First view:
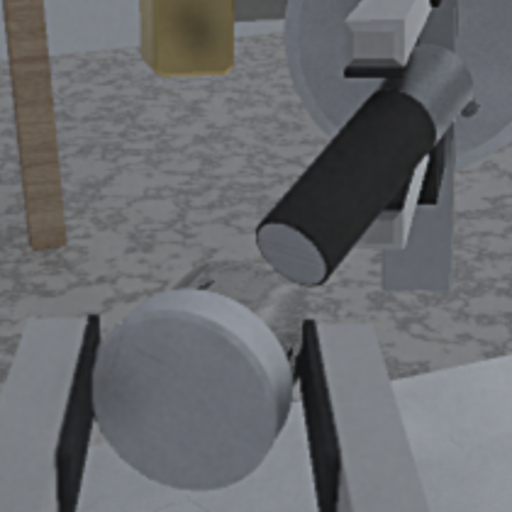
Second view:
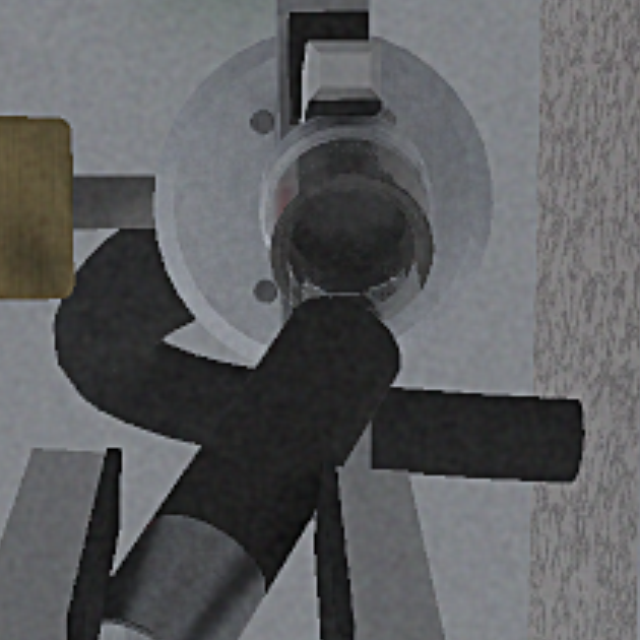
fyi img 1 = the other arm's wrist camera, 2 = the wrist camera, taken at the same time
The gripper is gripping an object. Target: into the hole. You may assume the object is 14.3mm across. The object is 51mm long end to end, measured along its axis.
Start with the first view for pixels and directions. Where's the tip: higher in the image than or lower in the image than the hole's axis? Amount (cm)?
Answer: Higher, 0.20 cm

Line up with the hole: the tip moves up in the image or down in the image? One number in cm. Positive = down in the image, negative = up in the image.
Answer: +0.20

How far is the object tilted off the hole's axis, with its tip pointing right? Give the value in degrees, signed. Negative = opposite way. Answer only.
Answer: -19

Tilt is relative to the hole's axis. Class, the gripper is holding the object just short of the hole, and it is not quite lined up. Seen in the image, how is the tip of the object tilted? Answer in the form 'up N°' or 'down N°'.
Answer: down 25°

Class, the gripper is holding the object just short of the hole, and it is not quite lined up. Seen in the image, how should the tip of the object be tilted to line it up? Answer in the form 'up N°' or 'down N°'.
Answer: up 25°

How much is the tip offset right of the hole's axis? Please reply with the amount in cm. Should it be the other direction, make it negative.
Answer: +0.01

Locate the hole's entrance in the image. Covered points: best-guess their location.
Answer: (237, 332)

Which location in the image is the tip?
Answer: (291, 254)

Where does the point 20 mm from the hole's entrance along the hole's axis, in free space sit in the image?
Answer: (276, 283)

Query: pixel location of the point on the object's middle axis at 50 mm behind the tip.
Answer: (438, 76)

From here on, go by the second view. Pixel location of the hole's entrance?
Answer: (351, 254)

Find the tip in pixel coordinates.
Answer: (346, 342)

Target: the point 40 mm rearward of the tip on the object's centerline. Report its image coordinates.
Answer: (185, 592)

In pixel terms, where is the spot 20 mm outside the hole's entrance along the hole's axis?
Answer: (359, 314)

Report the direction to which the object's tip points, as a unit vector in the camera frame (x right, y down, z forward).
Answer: [0.44, -0.72, 0.54]

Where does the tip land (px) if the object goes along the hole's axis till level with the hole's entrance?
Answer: (337, 254)

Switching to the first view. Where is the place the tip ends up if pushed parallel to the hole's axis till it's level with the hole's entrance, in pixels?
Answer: (238, 319)

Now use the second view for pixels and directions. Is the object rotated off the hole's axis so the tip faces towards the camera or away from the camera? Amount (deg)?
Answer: Towards, 17°

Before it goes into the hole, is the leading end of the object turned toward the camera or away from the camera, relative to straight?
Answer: toward

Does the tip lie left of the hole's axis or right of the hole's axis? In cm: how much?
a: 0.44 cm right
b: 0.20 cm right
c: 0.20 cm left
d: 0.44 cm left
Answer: c
